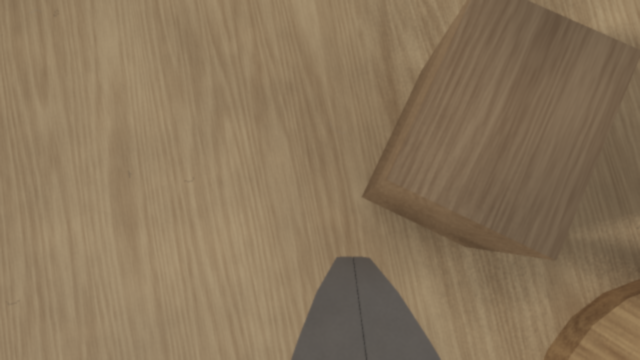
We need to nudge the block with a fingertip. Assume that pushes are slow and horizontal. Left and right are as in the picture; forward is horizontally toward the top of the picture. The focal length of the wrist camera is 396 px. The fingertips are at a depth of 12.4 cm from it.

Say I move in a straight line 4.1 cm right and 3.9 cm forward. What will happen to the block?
It slides along with almost no turn.
